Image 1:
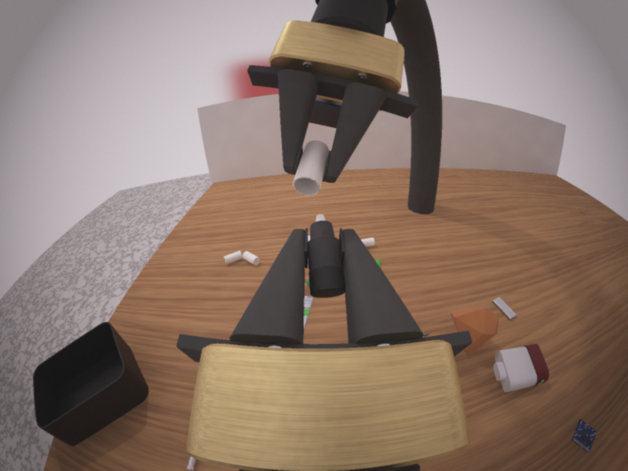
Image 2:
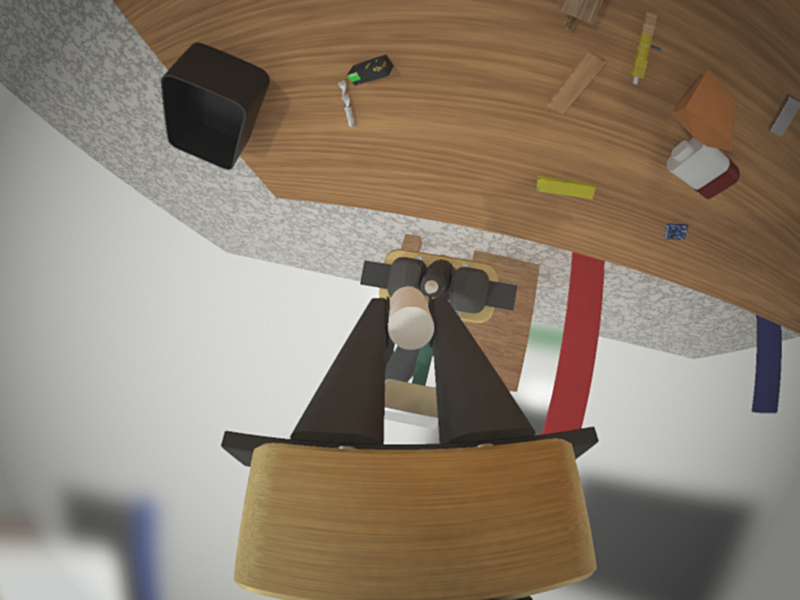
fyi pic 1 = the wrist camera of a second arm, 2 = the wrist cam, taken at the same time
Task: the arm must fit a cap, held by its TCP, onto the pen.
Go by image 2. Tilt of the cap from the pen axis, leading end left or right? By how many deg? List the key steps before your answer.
Leading end at (408, 303)
30 mm back along its center line: (410, 325)
If it were straight, that would be at (387, 328)
The difference has a component of 22.3 px right
At about 2.74 px/mm, that's 22.3 / 2.74 = 8.1 mm
Its rear end leans asin(8.1 / 30) = 16° that way, so its leading end points left
So: left, 16 degrees

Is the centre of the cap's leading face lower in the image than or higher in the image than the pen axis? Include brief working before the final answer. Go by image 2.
Leading end at (408, 303), pen at (429, 289)
Gap along the axis ≈ 18.0 mm
Pushed straight on, it lands at (416, 293)
Its miss has a component of 4.5 px down in the image
Scale that way ≈ 1.96 px/mm
Offset = 4.5 / 1.96 = 2.3 mm
So: lower

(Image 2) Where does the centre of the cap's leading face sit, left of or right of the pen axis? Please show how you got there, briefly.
Leading end at (408, 303), pen at (429, 289)
Gap along the axis ≈ 18.0 mm
Pushed straight on, it lands at (416, 293)
Its miss has a component of 12.8 px left
Scale that way ≈ 2.0 px/mm
Offset = 12.8 / 2.0 = 6.4 mm
So: left

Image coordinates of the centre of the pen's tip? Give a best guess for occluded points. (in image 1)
(320, 216)

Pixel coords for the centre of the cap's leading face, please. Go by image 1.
(306, 186)

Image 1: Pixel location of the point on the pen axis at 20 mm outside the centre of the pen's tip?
(316, 186)

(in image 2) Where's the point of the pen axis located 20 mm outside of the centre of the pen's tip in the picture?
(421, 301)

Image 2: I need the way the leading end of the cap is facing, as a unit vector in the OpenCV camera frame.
[-0.01, -0.24, 0.97]

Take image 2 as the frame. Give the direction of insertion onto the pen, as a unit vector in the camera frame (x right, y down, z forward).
[0.26, -0.28, 0.92]

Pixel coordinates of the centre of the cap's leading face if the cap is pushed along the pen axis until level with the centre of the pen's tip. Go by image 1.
(308, 213)

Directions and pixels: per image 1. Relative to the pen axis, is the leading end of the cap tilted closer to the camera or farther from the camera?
closer
